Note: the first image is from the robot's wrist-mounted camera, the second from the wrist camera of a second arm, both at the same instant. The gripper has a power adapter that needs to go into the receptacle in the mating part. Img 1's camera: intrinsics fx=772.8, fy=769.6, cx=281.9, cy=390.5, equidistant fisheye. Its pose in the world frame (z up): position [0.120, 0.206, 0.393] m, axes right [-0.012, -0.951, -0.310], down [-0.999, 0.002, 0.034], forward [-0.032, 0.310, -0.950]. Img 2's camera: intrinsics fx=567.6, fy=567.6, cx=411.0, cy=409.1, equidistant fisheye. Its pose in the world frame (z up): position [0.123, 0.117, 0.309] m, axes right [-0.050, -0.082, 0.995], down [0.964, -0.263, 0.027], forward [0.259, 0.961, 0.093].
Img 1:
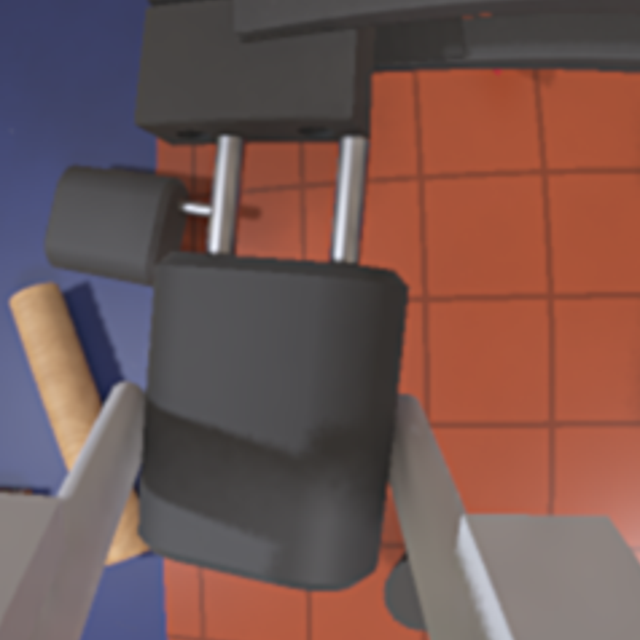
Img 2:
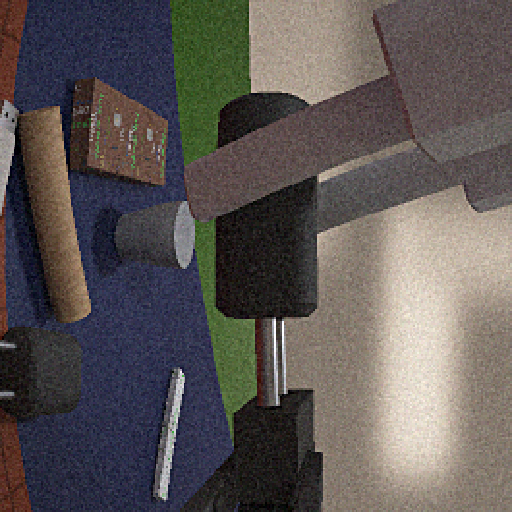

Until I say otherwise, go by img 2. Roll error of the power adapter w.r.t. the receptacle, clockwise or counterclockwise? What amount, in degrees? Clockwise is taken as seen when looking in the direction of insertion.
Counterclockwise, 4°
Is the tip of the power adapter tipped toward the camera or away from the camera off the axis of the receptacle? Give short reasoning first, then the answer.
If it were straight, the power adapter would be seen about 80° from end-on
It's seen about 83° from end-on
Its rear end leans 83 - 80 = 3° away from the camera, so its tip points toward the camera
=> Toward
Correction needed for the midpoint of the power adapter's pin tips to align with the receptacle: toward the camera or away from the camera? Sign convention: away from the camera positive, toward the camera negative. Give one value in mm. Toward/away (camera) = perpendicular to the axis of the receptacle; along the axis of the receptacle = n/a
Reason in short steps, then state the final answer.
Img 2: tip at (273, 401), receptacle at (277, 399)
Img 1: tip at (292, 136), receptacle at (252, 132)
Let g be the gap along the axis, d the offset away from img 2's camera, and s the offset to the right in img 2
s ≈ -1.0 mm
In img 2 it looks -0.3 mm out along the axis: 0.99 g + 0.17 d = -0.3
In img 1 it looks 5.7 mm across the axis (right is positive): -0.87 d - 0.5 s = 5.7
Solving: g = 0.7 mm, d = -6.0 mm
=> 6.0
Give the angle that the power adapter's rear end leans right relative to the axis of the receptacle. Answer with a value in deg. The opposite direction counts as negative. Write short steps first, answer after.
Tip at (273, 401)
50 mm back along its center line: (270, 175)
If it were straight, that would be at (278, 172)
The difference has a component of 7.5 px left
At about 4.56 px/mm, that's 7.5 / 4.56 = 1.6 mm
Its rear end leans asin(1.6 / 50) = 2° that way, so its tip points right
=> -2
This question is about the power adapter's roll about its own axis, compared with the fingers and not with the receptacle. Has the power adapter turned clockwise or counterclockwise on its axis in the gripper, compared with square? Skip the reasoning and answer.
Counterclockwise
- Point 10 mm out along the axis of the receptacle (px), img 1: (248, 198)
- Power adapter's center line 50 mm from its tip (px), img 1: (261, 476)
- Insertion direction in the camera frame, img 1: [0.06, -1.00, -0.07]
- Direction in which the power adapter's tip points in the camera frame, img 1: [0.09, -0.99, -0.12]
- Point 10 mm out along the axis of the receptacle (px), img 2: (277, 356)
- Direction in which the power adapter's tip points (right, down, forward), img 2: [0.01, 0.99, 0.14]
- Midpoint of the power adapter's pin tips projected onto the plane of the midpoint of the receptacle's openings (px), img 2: (273, 404)
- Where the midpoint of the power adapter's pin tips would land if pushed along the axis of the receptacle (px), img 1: (292, 131)
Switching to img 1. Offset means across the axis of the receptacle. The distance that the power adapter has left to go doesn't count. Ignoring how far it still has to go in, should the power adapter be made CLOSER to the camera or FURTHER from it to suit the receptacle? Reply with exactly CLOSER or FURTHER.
FURTHER
